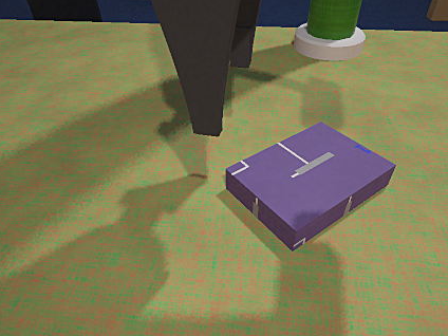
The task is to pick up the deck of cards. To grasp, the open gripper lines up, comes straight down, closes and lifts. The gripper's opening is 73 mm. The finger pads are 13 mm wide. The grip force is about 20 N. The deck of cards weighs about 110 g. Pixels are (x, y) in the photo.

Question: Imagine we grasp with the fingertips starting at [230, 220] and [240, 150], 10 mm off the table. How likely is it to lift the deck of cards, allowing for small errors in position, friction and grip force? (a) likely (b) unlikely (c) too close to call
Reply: b
